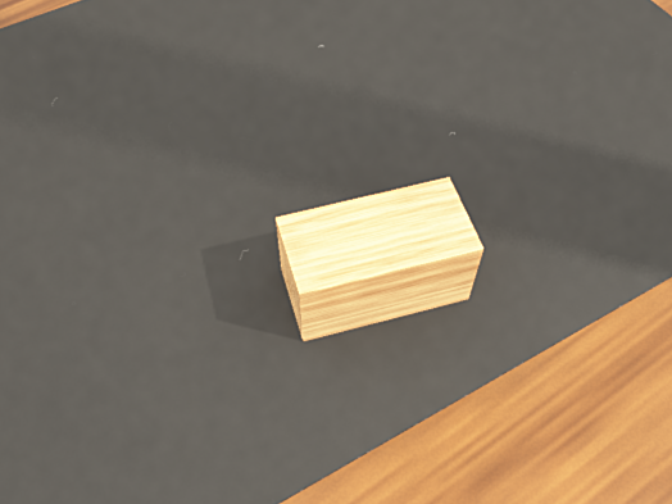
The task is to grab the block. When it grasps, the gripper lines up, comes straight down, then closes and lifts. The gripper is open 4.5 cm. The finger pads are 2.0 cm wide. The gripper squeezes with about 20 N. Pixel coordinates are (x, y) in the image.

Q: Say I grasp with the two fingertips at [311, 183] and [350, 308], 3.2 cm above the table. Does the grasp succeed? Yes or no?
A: No
